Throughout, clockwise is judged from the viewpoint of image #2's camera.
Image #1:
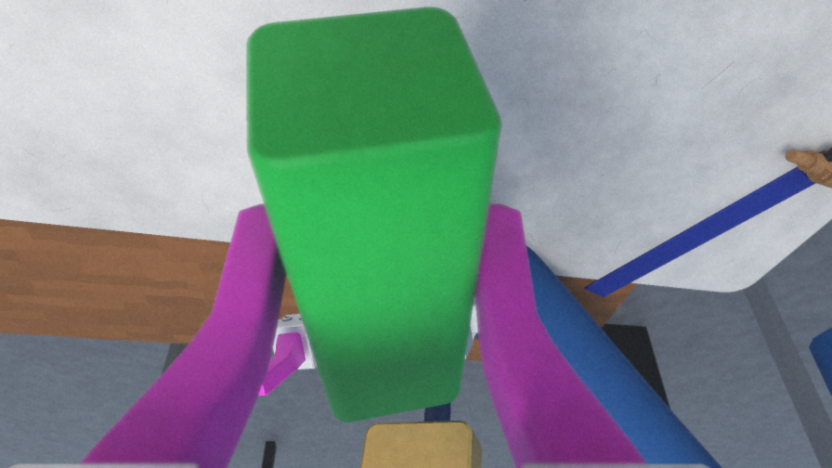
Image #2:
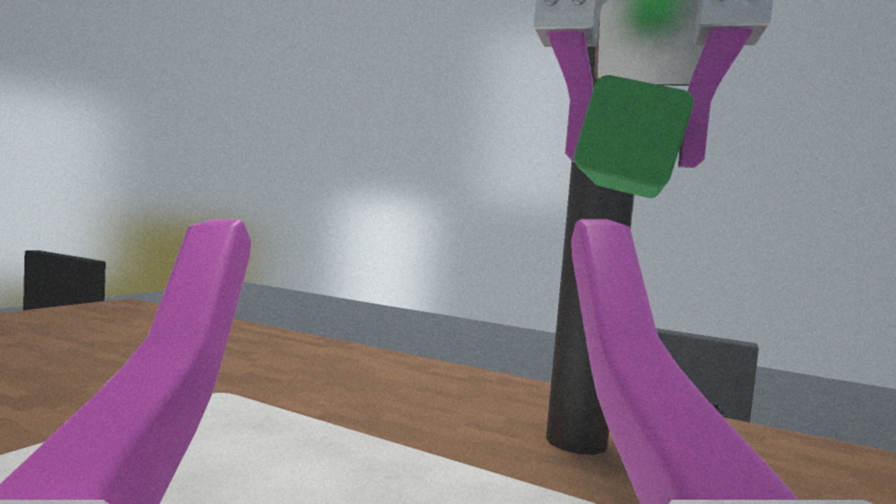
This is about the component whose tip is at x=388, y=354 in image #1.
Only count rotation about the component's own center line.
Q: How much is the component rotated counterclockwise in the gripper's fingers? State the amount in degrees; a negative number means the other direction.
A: -11.0
